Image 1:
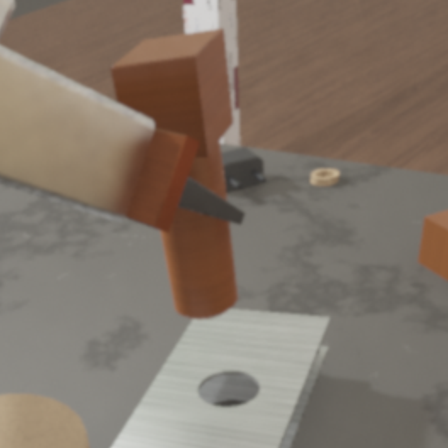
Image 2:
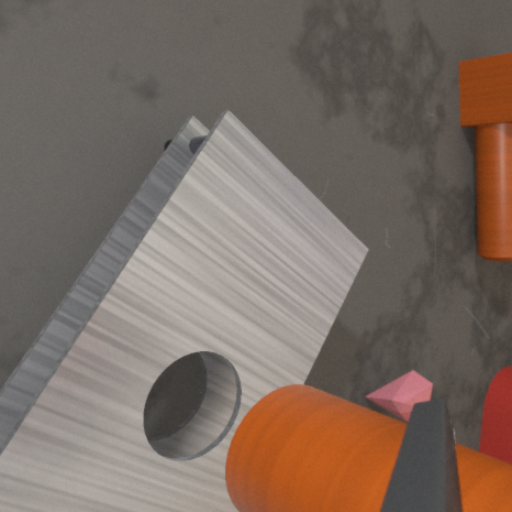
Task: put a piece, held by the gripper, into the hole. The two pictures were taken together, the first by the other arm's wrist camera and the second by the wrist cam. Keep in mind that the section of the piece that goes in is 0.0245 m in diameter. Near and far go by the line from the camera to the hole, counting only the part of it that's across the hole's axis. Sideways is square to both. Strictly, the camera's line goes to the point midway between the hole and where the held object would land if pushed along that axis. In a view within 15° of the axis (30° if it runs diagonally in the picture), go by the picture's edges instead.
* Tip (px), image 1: [206, 305]
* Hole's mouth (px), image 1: [228, 388]
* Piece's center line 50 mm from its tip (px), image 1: [187, 178]
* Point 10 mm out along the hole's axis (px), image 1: [227, 368]
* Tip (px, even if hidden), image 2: [279, 448]
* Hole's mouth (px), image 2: [195, 405]
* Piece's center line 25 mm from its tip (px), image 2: [374, 500]
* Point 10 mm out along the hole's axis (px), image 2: [219, 416]
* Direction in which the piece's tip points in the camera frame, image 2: [-0.69, -0.06, 0.72]
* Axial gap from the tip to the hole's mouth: 39.2 mm
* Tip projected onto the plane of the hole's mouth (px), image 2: [172, 396]
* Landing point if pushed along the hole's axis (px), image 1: [212, 387]

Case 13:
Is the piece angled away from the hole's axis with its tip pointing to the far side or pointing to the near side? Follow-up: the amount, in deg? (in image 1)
Far side, 0.7°

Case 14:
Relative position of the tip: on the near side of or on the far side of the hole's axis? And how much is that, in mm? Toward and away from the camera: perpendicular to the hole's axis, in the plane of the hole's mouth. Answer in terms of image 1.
Far side, 1.9 mm

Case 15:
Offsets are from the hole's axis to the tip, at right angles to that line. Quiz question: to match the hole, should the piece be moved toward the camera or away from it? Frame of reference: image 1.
Toward it

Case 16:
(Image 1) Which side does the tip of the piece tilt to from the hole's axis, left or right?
Right

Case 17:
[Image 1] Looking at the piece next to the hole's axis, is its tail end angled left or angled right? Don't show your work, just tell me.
Left

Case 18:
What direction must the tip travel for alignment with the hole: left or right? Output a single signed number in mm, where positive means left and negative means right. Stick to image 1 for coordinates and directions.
-6.8

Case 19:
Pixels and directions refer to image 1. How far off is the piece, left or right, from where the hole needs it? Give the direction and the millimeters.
6.8 mm left
